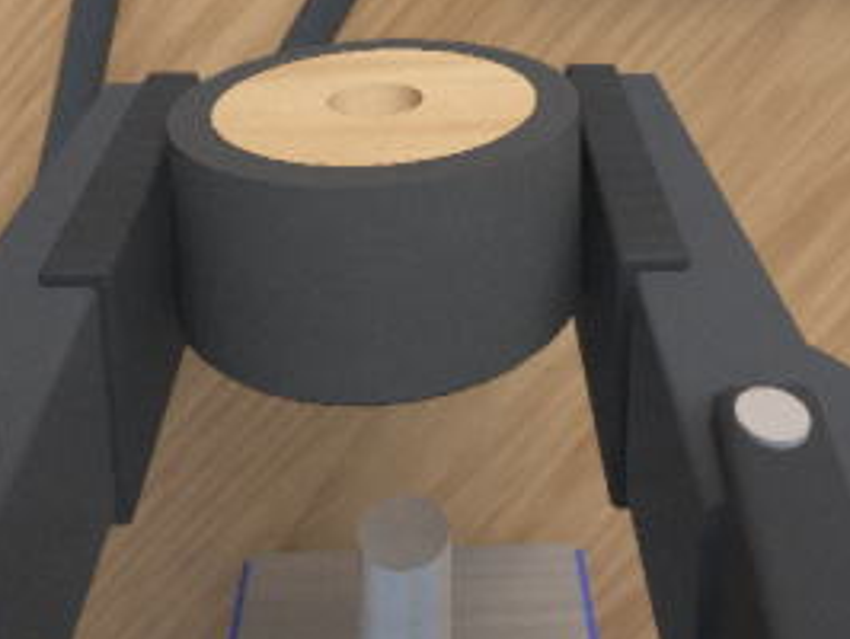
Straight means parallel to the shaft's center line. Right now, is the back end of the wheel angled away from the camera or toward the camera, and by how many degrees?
Away from the camera, 5.1 degrees
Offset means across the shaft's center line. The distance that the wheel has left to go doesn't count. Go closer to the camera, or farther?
Closer.
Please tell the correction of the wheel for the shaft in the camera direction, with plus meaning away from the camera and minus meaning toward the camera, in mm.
-5.5 mm
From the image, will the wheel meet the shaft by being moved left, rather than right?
No
